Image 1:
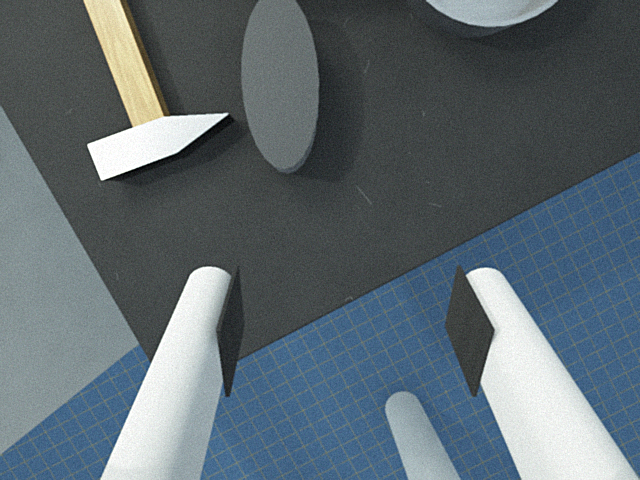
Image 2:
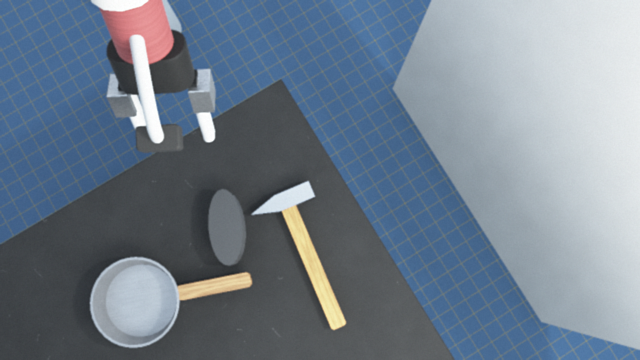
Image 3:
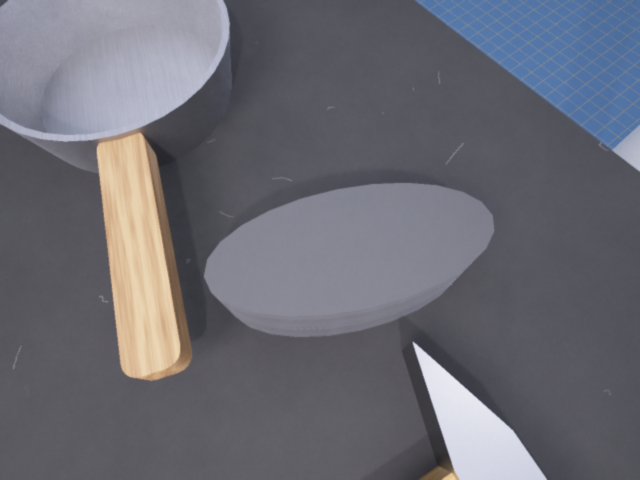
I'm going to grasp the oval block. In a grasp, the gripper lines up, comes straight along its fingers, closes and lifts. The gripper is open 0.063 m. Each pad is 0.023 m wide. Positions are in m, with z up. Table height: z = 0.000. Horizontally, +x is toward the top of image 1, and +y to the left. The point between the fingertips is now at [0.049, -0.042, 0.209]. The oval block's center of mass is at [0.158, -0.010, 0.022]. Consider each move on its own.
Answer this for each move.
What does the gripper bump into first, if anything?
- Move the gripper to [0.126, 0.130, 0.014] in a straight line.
The hammer
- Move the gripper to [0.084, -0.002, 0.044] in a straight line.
Nothing
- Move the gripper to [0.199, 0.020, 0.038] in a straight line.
The oval block
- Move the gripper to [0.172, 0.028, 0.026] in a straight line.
The oval block
